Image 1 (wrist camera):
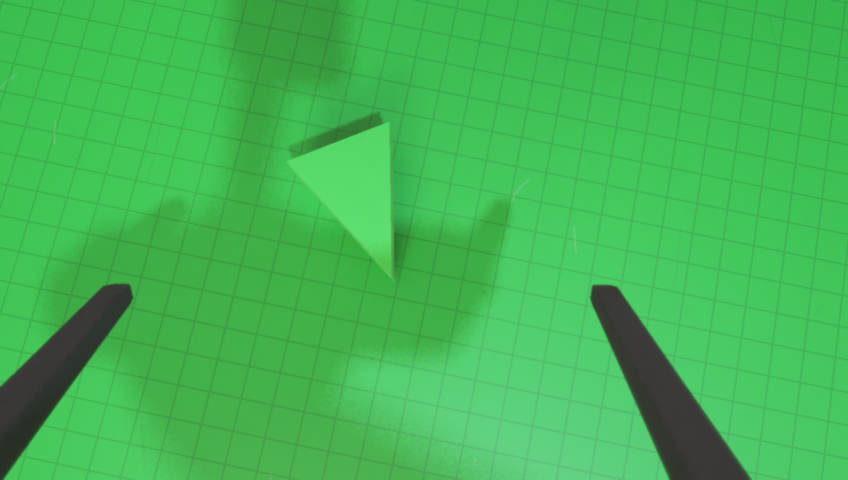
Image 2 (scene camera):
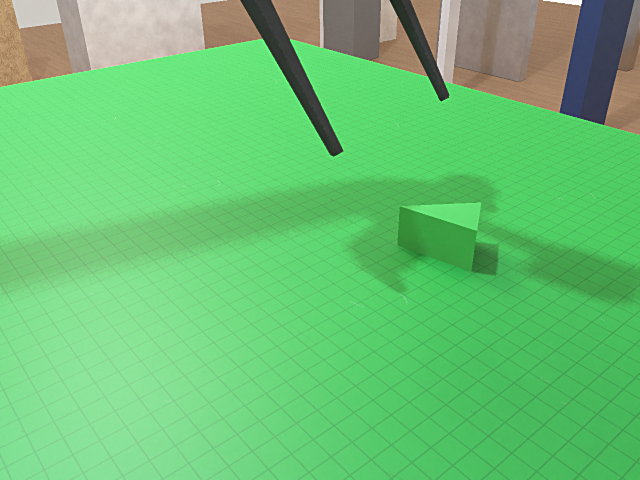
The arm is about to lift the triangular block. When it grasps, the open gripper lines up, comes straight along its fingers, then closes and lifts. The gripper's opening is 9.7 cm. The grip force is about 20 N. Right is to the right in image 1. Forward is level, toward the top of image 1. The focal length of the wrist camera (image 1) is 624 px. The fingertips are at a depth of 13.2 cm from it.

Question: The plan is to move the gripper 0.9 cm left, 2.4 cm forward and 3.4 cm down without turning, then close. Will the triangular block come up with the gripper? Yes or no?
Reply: No

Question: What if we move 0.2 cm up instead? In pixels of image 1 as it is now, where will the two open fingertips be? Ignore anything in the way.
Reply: (128, 291) and (592, 291)

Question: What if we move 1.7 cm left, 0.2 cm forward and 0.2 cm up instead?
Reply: (42, 283) and (510, 284)

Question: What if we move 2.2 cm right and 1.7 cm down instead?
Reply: (256, 295) and (662, 296)
